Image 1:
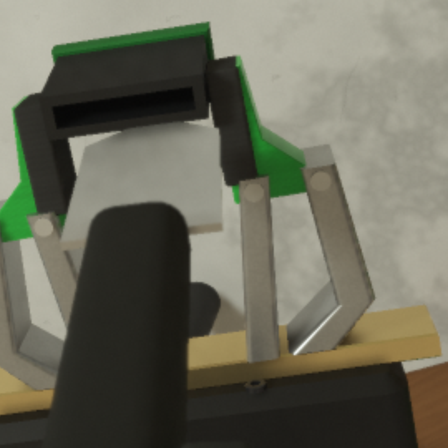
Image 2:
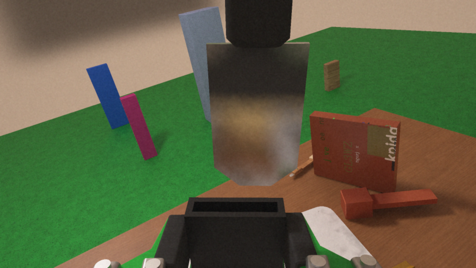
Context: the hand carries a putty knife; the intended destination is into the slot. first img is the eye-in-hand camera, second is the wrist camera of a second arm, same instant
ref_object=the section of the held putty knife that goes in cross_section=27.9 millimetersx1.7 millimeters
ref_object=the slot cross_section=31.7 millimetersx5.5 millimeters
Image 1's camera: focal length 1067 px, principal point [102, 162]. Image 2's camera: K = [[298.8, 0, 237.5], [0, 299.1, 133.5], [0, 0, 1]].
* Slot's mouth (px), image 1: [123, 108]
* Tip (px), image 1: [153, 126]
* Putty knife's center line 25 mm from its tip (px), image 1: [147, 176]
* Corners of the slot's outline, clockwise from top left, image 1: [51, 106], [192, 86], [196, 109], [56, 129]
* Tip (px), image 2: [255, 184]
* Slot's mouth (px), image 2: [235, 206]
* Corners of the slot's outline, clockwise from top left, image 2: [194, 201], [277, 202], [278, 212], [192, 211]
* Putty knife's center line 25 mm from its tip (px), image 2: [256, 121]
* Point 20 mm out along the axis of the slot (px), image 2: [233, 162]
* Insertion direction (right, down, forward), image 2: [0.02, 0.88, 0.47]
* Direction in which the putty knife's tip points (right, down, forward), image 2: [0.01, 0.87, 0.49]
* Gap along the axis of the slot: 1.11 cm
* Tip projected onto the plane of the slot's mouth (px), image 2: [254, 209]
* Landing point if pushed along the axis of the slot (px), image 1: [156, 108]

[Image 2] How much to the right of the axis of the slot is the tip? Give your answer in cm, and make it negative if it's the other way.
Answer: 0.73

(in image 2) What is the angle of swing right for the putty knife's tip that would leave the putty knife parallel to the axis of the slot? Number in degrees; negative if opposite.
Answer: 0

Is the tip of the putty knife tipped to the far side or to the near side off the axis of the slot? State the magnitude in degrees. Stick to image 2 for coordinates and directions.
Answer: 1° to the far side

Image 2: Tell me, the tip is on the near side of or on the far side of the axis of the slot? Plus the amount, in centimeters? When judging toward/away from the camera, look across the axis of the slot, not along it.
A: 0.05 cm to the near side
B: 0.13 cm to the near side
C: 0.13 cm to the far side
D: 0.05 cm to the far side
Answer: B

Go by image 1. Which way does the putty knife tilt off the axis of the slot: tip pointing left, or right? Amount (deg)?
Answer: 1° left

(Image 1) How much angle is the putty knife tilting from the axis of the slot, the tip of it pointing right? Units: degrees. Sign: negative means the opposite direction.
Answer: -1

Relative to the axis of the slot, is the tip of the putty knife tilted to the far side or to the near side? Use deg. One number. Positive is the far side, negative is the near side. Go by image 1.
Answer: -1

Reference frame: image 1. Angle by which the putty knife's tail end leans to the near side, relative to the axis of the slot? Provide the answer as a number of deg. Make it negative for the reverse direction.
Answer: -1
